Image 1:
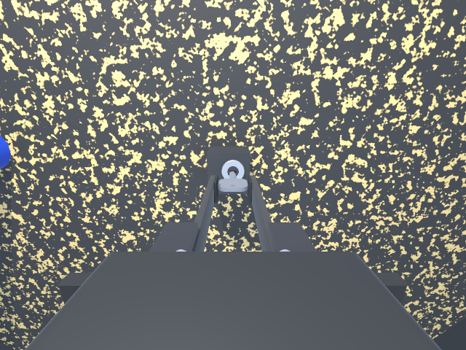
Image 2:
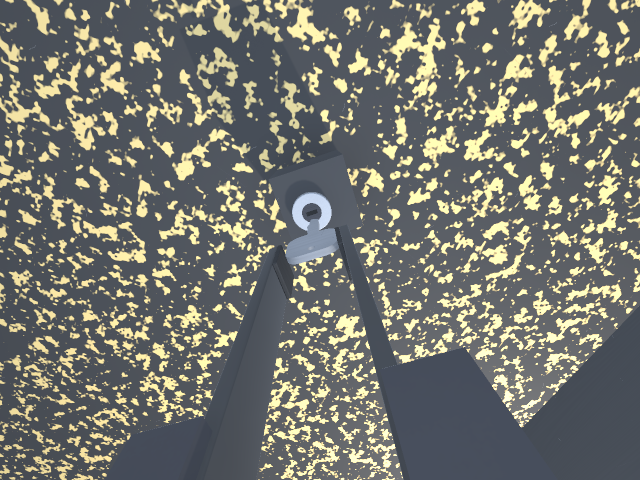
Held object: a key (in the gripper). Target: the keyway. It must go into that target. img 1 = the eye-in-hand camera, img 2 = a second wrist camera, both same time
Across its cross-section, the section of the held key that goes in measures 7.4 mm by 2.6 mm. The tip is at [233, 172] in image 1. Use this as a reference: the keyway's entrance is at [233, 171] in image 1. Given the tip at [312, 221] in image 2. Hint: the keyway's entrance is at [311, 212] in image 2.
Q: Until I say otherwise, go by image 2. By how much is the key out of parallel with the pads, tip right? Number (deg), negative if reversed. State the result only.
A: 0
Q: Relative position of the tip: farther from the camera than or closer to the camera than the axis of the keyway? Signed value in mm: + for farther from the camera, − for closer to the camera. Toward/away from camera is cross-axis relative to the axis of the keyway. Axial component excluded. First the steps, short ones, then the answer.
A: Image 2: tip at [312, 221], keyway at [311, 212]
Image 1: tip at [233, 172], keyway at [233, 171]
Let g be the gap along the axis, d the offset away from image 2's camera, and s the offset to the right in image 2
s ≈ 0.9 mm
In image 2 it looks 5.3 mm out along the axis: 0.26 g + 0.97 d - 0.01 s = 5.3
In image 1 it looks 0.9 mm out along the axis: 0.27 g - 0.91 d - 0.33 s = 0.9
Solving: g = 12.0 mm, d = 2.3 mm
Final answer: 2.3
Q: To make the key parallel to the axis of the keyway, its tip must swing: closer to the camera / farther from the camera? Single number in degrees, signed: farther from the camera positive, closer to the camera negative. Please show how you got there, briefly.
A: If it were straight, the key would be seen about 17° from end-on
It's seen about 17° from end-on
Its back end leans 17 - 17 = 0°
Final answer: 0
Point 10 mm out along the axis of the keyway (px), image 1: [233, 174]
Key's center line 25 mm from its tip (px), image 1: [233, 179]
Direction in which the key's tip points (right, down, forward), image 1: [0.00, -0.28, 0.96]
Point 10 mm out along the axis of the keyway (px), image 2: [311, 216]
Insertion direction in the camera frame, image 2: [-0.02, -0.35, 0.94]
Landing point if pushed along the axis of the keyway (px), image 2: [313, 216]
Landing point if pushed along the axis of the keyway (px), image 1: [233, 169]
